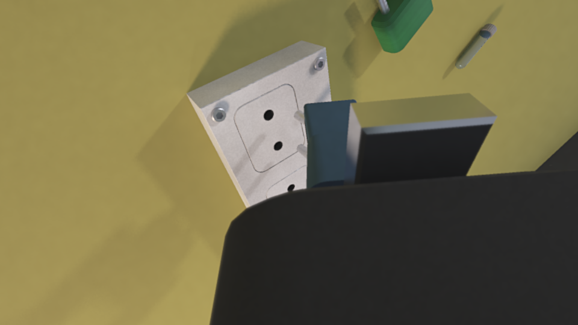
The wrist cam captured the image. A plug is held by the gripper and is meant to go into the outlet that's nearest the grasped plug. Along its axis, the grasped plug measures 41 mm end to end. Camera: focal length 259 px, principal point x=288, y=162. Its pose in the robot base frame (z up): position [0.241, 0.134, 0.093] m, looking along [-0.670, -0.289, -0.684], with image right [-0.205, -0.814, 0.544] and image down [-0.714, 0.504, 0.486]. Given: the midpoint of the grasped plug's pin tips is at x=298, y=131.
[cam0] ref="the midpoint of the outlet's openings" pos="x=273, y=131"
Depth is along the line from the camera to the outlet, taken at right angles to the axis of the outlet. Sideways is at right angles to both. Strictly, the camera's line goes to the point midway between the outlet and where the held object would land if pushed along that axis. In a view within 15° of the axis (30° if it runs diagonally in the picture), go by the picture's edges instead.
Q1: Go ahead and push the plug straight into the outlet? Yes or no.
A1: No. Tilt the plug's rear end 2.6 deg towards the camera, pivoting on its tip. Turn it 6.9 deg counterclockwise, as seen from its rear end. Shift the plug 7 mm down in the image and 5 mm towards the camera. Then slide it straight in.
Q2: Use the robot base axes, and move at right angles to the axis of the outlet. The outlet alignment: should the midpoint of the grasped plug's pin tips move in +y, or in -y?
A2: +y
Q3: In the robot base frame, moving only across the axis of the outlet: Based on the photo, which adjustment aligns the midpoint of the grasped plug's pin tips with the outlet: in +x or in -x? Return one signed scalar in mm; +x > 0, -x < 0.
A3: 1
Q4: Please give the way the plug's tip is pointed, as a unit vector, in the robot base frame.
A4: [0.05, 0.01, -1.00]
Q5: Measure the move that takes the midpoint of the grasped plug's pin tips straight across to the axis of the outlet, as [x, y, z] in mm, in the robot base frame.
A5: [0.5, 8.5, 0.0]
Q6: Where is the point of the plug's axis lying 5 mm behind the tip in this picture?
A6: x=304, y=136
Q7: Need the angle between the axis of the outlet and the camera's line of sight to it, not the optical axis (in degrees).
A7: 39.8
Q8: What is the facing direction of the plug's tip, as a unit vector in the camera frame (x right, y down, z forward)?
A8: [-0.56, -0.51, 0.65]
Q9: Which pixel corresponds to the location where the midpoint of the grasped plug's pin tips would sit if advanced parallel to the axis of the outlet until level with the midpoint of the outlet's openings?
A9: x=288, y=124
